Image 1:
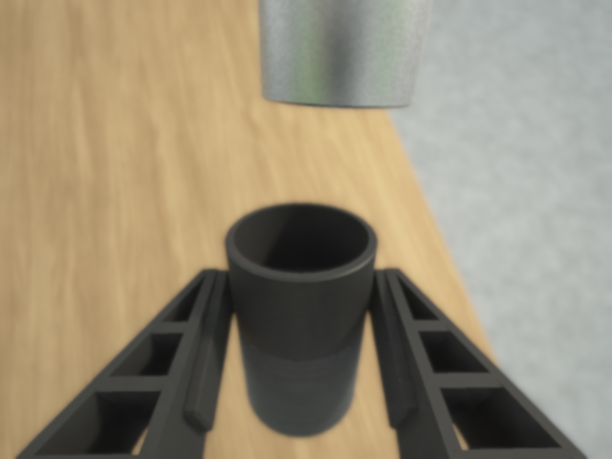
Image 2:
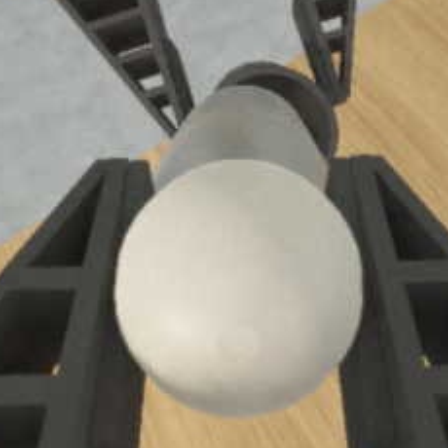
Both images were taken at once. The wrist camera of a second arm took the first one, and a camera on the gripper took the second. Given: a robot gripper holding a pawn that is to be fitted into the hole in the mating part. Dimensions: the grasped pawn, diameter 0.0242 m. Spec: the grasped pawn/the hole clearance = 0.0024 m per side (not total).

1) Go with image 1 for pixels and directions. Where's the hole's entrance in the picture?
(301, 231)

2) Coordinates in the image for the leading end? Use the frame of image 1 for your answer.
(335, 101)

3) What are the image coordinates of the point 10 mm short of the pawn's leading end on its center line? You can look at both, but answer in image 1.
(341, 27)

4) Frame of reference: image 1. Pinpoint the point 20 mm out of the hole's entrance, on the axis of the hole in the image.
(302, 137)

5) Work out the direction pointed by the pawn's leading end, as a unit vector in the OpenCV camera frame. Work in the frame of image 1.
[-0.03, 0.88, 0.47]

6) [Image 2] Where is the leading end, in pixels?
(243, 148)

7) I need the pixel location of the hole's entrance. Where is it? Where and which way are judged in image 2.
(268, 135)

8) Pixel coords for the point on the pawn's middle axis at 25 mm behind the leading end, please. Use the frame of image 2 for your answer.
(242, 182)

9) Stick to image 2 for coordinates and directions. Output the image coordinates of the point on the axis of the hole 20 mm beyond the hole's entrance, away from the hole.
(274, 150)

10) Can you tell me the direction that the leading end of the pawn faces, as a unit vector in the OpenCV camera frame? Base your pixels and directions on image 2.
[-0.01, -0.11, 0.99]

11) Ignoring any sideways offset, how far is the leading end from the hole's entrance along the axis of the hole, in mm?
26.5 mm

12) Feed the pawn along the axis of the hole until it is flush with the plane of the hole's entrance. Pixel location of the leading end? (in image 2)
(242, 129)

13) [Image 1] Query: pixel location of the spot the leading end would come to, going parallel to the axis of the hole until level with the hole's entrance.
(327, 239)

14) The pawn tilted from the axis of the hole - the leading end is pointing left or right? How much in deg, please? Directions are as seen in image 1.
Left, 1°

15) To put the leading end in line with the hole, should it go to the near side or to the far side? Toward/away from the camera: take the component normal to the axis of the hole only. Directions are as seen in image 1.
Far side

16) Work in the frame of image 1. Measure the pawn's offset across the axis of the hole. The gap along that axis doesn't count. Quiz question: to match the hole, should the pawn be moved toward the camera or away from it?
Away from it
